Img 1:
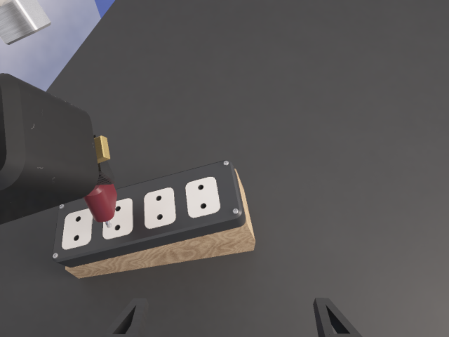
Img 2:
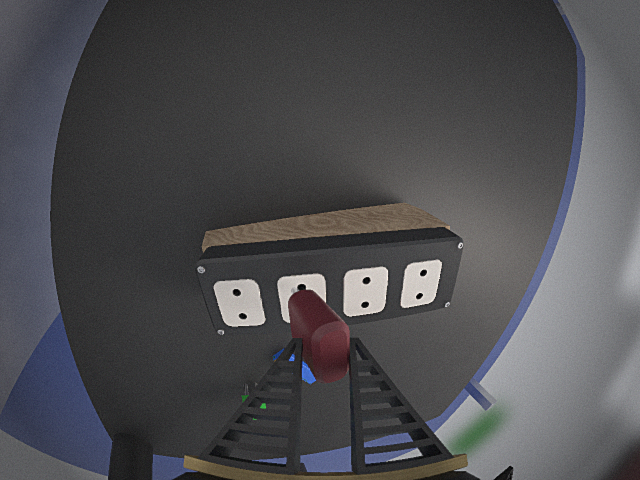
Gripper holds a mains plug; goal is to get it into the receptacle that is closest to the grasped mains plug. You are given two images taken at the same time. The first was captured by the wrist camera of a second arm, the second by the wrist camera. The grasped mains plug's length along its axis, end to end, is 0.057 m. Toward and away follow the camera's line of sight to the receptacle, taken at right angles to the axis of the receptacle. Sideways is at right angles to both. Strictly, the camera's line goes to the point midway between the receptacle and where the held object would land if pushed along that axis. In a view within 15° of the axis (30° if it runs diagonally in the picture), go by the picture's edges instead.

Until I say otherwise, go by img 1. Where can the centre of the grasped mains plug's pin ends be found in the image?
(110, 217)

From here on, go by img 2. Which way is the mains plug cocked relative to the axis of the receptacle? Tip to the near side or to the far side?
Far side

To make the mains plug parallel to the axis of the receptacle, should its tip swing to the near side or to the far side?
Near side

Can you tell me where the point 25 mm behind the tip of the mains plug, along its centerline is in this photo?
(309, 323)

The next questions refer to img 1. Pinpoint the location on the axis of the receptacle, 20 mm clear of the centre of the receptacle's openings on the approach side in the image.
(106, 209)

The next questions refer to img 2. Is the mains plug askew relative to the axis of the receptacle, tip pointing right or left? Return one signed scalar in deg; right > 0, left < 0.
-15

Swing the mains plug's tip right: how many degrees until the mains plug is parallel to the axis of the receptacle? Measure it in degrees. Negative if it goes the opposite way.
15

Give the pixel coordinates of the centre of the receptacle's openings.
(302, 300)

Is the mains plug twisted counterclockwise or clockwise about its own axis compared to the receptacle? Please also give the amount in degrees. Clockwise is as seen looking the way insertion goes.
Clockwise, 1°

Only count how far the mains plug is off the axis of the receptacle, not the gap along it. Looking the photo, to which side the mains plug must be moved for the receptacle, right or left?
Right

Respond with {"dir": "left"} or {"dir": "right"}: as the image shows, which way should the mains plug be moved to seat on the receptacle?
{"dir": "right"}

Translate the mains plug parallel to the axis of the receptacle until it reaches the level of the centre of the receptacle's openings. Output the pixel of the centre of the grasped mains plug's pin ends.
(295, 300)

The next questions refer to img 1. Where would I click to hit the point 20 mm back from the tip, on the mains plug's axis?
(105, 204)

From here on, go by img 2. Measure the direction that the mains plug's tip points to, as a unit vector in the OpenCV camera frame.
[-0.37, -0.20, 0.91]

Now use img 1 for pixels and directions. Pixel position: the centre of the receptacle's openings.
(117, 218)

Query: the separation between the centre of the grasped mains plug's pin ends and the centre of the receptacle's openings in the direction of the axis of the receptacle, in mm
4.0 mm

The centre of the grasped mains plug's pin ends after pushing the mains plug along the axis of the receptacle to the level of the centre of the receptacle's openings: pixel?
(112, 218)

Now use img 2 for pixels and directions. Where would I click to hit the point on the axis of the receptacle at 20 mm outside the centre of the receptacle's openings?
(305, 320)

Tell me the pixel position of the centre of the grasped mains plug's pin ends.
(295, 304)

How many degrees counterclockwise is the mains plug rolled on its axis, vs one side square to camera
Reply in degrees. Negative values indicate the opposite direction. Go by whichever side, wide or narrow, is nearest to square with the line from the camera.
-25

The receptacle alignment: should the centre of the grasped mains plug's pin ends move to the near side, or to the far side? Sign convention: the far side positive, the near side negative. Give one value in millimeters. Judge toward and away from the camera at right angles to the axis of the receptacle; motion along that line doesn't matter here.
0.3
